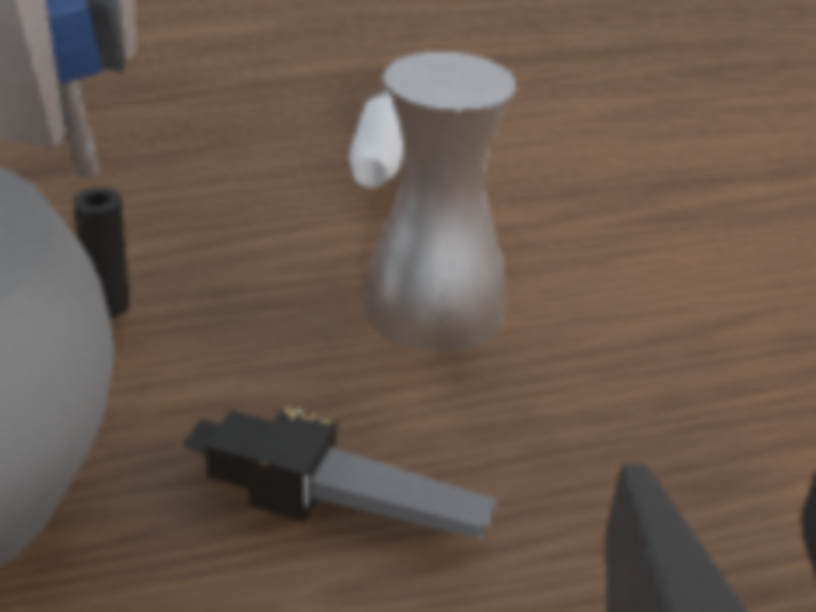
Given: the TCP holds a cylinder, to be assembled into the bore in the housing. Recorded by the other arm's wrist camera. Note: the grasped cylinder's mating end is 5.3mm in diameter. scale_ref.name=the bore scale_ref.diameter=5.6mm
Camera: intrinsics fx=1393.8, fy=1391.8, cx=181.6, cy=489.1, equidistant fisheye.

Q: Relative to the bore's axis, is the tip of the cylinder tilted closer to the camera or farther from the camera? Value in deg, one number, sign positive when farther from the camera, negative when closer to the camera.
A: 9
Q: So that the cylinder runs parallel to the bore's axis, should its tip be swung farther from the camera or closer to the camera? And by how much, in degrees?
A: 9° closer
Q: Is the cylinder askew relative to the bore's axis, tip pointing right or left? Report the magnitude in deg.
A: 7° right
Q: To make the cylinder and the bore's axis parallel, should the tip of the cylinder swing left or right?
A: Left
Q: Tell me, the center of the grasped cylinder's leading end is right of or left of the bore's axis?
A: Left
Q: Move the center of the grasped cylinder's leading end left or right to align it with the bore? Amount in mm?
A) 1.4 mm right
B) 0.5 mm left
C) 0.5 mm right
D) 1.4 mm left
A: A
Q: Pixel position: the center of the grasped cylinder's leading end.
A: (87, 173)
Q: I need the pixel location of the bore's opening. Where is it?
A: (97, 199)
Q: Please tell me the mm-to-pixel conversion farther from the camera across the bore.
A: 2.4
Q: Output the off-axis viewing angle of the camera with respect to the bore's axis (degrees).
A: 60
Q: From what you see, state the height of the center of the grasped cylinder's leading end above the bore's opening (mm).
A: 7.1
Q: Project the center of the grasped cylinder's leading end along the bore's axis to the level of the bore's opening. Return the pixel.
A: (90, 202)
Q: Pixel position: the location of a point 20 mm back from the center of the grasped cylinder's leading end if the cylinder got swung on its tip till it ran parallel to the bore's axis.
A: (79, 89)
